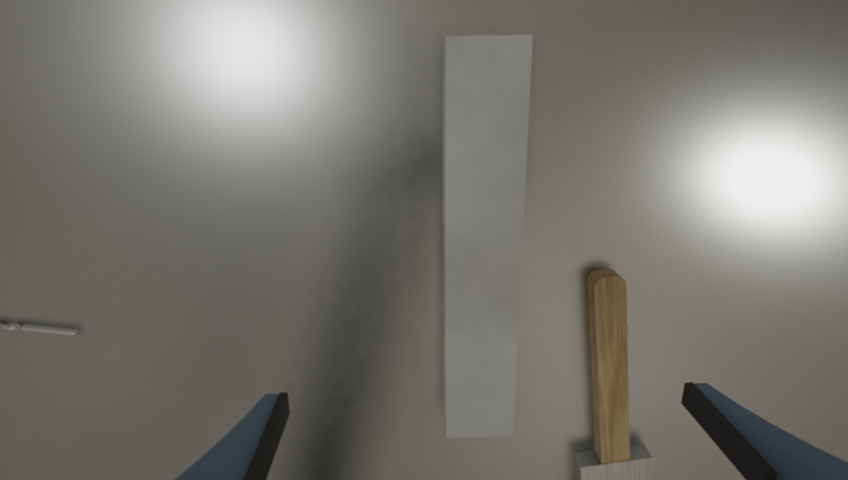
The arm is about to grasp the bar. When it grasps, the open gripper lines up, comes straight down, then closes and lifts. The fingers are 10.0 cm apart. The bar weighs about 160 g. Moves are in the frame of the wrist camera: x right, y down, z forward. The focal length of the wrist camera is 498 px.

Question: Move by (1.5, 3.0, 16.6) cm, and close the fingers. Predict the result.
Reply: It's held firmly, and lifts cleanly.
